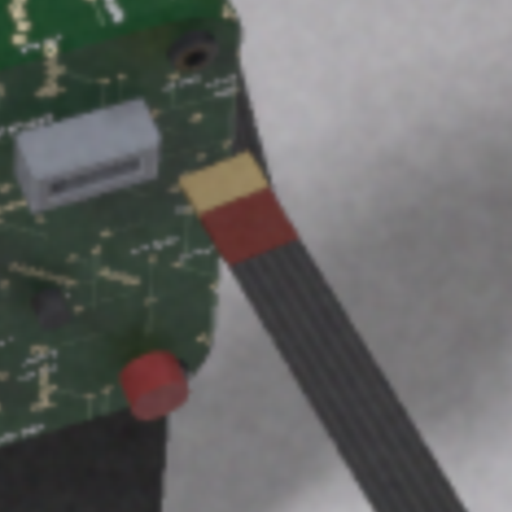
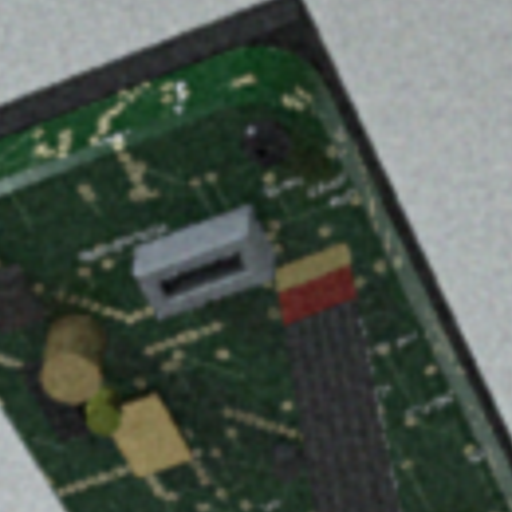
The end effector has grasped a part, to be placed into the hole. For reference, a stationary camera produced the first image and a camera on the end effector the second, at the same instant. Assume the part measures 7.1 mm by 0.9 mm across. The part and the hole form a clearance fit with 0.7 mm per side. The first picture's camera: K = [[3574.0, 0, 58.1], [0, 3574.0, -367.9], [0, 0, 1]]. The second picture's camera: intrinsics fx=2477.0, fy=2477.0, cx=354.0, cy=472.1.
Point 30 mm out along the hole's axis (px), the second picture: [188, 463]
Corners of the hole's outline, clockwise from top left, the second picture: [159, 283], [238, 254], [247, 272], [168, 301]

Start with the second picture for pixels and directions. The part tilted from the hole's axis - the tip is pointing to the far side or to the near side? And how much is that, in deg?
Far side, 3 degrees

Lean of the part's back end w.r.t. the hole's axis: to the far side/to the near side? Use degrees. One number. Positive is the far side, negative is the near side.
-3
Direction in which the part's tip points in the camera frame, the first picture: [-0.43, -0.67, 0.60]
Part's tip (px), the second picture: [311, 260]

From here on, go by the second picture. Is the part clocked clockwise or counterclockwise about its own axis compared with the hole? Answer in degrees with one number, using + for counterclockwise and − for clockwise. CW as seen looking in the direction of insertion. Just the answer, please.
-2
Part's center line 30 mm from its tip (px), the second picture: [343, 435]
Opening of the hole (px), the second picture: [203, 277]
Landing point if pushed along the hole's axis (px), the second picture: [311, 252]

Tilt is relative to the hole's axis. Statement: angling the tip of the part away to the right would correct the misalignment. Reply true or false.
true

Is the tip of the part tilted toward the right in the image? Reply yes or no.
no

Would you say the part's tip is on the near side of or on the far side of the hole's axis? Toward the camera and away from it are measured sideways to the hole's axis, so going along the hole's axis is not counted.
Near side
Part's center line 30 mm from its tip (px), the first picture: [374, 435]
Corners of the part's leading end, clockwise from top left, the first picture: [178, 178], [248, 151], [247, 157], [178, 184]
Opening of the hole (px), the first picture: [97, 179]
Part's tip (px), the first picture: [213, 168]
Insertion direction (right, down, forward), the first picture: [-0.34, -0.70, 0.63]
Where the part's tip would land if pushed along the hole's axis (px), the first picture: [207, 156]

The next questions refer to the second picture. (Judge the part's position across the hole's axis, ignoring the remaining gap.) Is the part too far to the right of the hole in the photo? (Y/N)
Y

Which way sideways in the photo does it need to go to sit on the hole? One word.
left
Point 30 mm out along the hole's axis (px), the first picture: [219, 461]

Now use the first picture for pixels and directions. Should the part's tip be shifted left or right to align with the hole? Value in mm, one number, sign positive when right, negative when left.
-10

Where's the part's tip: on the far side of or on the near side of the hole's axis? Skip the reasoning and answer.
Far side

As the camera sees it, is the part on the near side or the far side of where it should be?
the far side

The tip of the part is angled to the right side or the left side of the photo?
It is angled to the left side.

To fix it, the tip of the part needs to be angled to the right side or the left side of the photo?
It needs to be angled to the right side.
